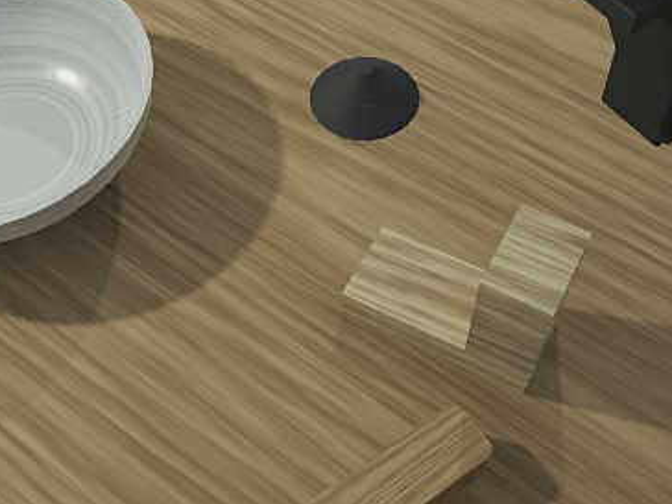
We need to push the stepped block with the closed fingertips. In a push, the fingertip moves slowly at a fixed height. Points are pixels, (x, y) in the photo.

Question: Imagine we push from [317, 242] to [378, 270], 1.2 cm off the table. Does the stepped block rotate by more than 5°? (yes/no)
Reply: no
